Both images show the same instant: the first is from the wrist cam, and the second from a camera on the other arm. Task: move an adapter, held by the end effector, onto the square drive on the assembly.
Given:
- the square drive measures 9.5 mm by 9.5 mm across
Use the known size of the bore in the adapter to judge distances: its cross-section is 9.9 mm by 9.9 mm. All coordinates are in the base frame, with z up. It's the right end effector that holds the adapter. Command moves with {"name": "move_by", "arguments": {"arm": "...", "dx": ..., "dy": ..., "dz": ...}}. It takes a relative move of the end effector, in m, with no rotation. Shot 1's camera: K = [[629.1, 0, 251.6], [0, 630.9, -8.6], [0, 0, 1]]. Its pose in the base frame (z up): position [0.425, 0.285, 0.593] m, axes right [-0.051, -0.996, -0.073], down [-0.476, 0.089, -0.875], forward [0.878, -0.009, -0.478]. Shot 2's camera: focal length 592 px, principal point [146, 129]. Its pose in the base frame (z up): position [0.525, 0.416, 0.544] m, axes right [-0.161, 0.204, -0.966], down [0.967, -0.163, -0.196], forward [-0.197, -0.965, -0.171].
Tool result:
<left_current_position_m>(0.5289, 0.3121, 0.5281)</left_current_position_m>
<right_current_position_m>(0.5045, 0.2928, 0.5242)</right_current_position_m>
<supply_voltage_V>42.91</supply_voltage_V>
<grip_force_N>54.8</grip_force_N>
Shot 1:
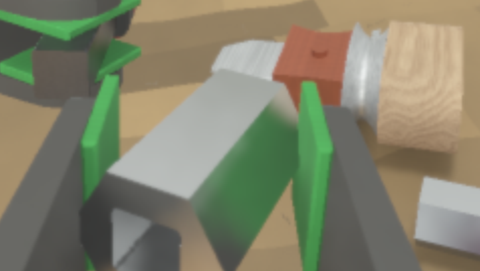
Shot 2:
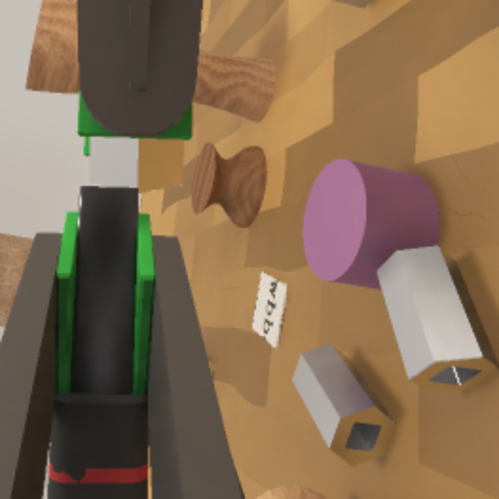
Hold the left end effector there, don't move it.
{"name": "move_by", "arguments": {"arm": "left", "dx": 0.0000, "dy": 0.0000, "dz": 0.0000}}
